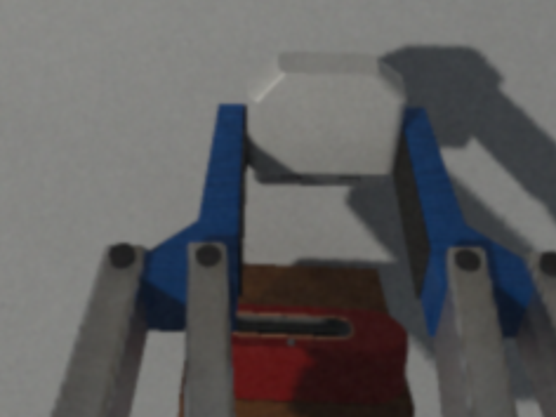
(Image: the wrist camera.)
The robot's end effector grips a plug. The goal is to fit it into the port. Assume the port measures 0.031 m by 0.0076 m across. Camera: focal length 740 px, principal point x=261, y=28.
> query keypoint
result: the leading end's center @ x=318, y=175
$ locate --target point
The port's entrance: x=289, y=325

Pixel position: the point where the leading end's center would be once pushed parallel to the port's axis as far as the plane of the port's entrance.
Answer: x=306, y=339
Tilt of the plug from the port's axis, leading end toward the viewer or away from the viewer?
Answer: away
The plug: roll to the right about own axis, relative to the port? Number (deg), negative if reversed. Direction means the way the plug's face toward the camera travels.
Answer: 0
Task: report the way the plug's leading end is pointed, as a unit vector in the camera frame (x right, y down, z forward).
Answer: [-0.02, 0.83, 0.56]
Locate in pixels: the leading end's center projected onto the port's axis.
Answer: x=300, y=165
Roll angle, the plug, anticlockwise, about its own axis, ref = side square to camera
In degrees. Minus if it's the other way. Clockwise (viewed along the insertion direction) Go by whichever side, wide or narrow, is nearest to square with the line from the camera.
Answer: 7
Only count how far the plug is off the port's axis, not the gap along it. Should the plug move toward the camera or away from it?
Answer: away
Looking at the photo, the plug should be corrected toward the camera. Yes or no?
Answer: No
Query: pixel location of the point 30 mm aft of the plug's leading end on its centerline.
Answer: x=327, y=73
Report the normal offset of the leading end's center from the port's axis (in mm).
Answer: 6.2 mm
